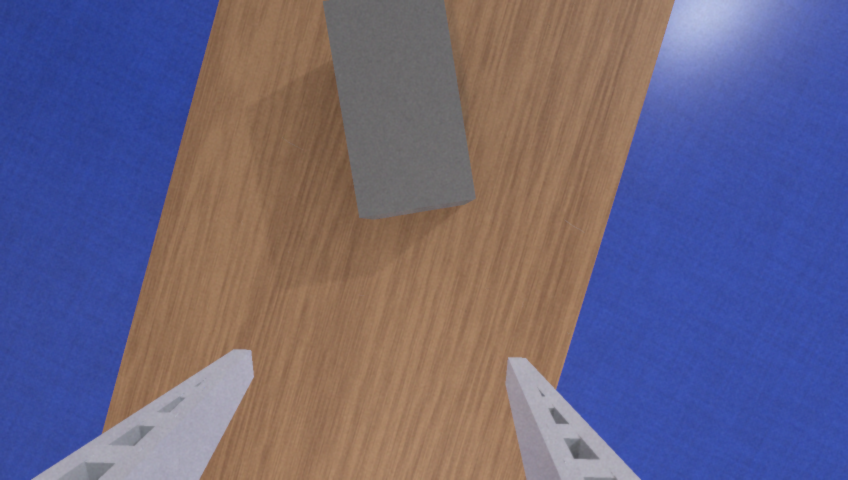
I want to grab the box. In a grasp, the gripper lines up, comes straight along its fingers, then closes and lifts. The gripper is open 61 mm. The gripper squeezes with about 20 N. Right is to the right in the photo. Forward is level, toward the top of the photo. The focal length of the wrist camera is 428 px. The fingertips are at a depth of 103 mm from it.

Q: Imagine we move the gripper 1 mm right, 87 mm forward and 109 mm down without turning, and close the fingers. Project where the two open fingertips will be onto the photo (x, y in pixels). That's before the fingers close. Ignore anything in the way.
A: (341, 115) and (467, 119)

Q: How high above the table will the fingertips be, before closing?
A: 26 mm

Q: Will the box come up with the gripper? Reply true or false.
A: true

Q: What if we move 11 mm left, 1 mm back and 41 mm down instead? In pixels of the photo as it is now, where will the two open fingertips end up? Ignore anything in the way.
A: (267, 327) and (449, 333)

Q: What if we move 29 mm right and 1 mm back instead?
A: (372, 368) and (627, 376)

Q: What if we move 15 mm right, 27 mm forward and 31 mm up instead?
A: (263, 258) and (631, 269)

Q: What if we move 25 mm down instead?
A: (286, 336) and (490, 342)
